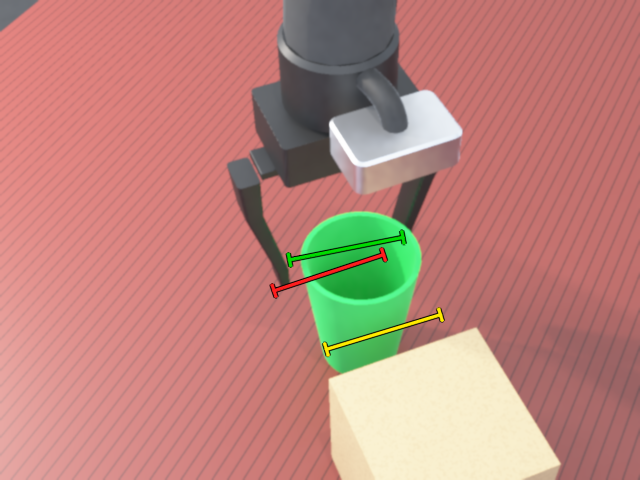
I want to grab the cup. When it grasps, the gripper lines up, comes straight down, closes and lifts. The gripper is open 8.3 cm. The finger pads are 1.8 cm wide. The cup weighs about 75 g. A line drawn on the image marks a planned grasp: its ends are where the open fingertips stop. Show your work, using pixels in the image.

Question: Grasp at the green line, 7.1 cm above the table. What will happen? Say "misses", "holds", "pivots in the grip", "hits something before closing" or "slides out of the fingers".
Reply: Open fingertips: (289, 259) and (402, 237)
Way in: clear.
The fingers overlap it by 3.3 cm from their tips.
They meet a corner or a slope.
That's too steep for friction to hold.
Answer: slides out of the fingers
